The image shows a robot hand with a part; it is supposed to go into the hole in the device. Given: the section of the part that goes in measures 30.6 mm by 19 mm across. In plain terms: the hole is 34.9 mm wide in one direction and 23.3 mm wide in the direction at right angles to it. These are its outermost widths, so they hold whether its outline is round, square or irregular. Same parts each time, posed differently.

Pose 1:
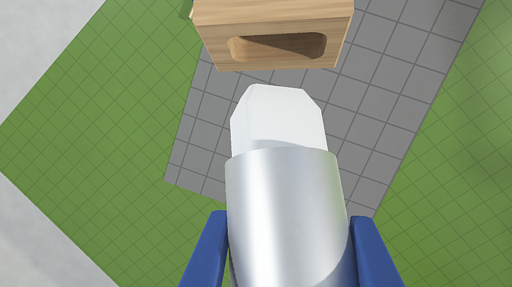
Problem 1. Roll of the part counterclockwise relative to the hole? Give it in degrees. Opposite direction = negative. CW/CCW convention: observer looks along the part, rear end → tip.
-27
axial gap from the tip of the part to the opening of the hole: 15.6 mm

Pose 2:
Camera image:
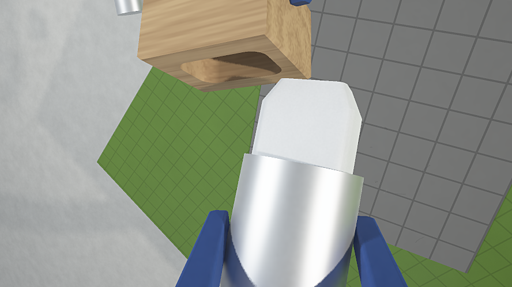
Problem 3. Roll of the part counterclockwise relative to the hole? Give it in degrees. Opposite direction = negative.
-2
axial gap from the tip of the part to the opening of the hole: 8.1 mm

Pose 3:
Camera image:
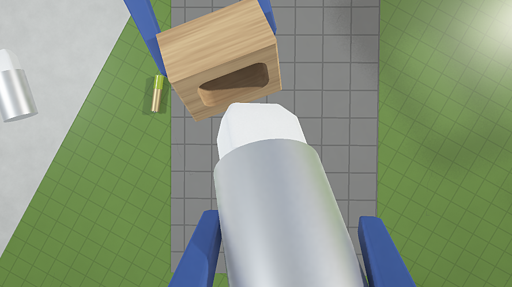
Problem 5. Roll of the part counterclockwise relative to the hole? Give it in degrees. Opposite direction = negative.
-25
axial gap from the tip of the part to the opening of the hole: 25.8 mm

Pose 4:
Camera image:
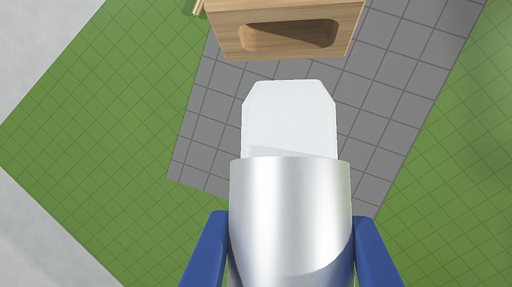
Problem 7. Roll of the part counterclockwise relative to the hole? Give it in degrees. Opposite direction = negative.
0
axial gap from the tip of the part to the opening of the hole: 19.3 mm

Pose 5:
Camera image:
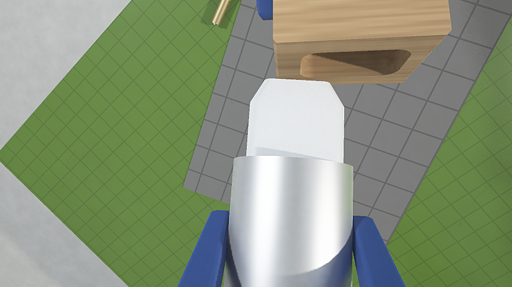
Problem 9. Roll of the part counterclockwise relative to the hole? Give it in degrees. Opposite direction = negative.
-6
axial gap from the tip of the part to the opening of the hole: 8.1 mm

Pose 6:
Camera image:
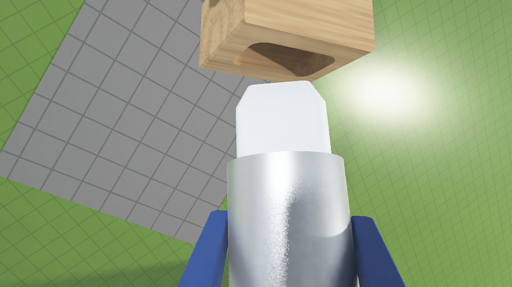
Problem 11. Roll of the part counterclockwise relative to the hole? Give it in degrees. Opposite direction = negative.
32
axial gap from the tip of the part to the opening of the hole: 11.8 mm

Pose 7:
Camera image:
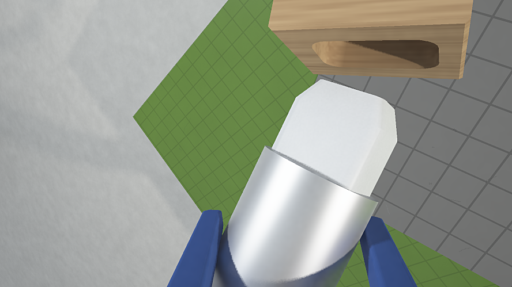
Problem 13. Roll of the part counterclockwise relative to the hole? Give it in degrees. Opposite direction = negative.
9
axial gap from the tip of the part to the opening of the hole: 12.1 mm

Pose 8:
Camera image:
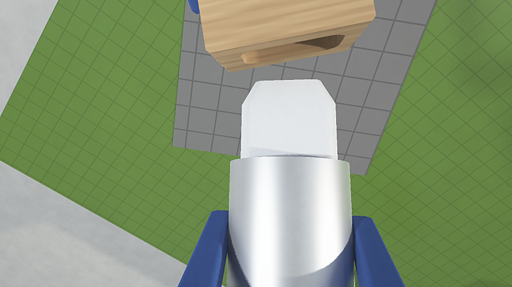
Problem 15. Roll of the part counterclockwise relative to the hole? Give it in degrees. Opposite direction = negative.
-1
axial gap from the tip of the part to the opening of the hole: 12.4 mm
